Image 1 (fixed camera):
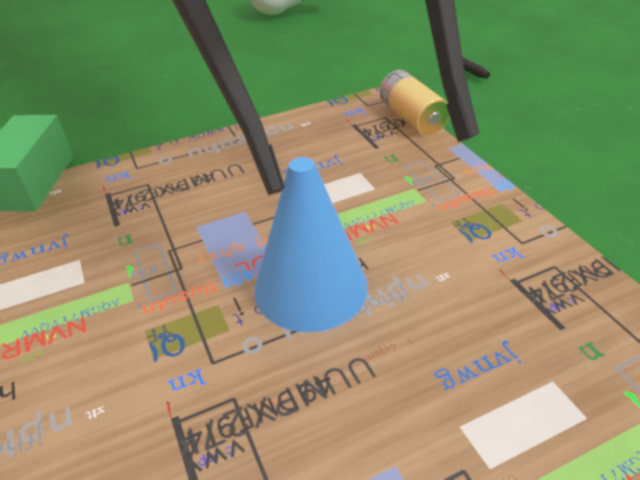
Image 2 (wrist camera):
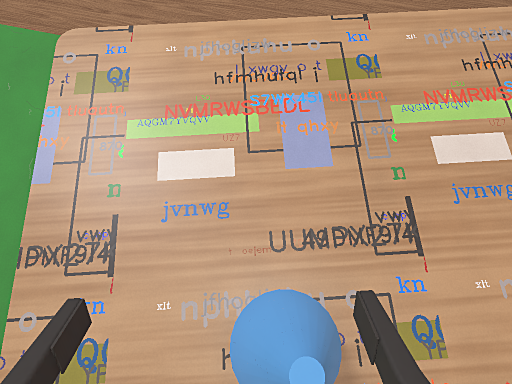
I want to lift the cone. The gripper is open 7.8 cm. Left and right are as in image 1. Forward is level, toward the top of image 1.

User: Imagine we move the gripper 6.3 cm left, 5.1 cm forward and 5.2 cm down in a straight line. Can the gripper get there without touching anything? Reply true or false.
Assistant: true
